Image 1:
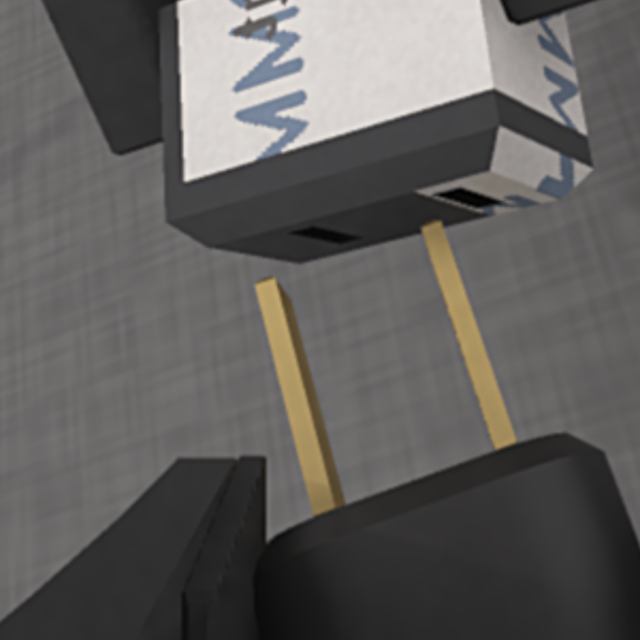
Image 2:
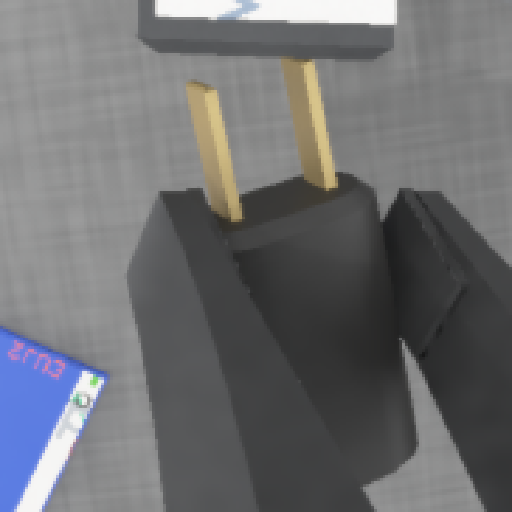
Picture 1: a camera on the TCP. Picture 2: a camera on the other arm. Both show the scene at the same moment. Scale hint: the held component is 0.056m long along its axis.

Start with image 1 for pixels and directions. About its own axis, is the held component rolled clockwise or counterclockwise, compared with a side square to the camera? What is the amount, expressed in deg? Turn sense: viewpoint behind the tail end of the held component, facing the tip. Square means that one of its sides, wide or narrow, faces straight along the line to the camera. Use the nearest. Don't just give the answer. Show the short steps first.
Across its tip, its midline runs from [262, 291] to [442, 229]
Square to the camera, that would run from [261, 289] to [442, 230]
So it's rolled about 3° counterclockwise
=> Counterclockwise, 3°

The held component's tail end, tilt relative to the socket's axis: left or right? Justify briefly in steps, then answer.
Tip at [353, 259]
20 mm back along its center line: [436, 537]
If it were straight, that would be at [381, 552]
The difference has a component of 56.3 px right
At about 14.8 px/mm, that's 56.3 / 14.8 = 3.8 mm
Its tail end leans asin(3.8 / 20) = 11° that way, so its tip points left
=> Right

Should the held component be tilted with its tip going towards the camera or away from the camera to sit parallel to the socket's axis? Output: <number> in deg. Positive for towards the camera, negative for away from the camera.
6

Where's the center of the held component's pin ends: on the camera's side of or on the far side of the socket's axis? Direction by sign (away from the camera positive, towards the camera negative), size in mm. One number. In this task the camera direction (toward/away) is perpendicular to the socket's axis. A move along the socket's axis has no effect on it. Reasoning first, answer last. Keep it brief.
Image 1: tip at [353, 259], socket at [396, 217]
Image 2: tip at [248, 69], socket at [279, 47]
Let g be the gap along the axis, d the offset away from image 1's camera, and s the offset to the right in image 1
s ≈ -3.6 mm
In image 1 it looks 2.7 mm out along the axis: 0.97 g + 0.23 d = 2.7
In image 2 it looks -3.5 mm across the axis (right is positive): -0.5 d + 0.87 s = -3.5
Solving: g = 2.6 mm, d = 0.7 mm
=> 0.7

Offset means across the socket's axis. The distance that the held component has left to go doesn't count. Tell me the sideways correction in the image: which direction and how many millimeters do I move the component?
Right, 3.6 mm

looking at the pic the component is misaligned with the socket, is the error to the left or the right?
to the left

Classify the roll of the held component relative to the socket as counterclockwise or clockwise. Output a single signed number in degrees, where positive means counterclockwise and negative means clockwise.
-27

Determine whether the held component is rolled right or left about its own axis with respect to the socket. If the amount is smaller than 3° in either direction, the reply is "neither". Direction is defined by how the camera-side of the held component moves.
Right

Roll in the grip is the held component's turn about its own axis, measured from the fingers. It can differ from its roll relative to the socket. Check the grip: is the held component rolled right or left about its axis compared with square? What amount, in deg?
Left, 4°
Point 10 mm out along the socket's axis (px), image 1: [411, 353]
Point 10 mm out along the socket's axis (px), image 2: [276, 127]
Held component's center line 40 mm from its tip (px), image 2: [308, 367]
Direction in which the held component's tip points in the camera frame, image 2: [-0.19, -0.97, -0.17]
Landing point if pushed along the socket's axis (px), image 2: [249, 48]
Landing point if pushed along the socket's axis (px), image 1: [349, 225]

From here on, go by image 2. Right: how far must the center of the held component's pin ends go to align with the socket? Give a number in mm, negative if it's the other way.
3.5

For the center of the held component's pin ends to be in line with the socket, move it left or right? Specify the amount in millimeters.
Right, 3.5 mm

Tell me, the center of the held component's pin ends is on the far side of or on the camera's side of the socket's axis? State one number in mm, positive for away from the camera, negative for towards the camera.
-1.0
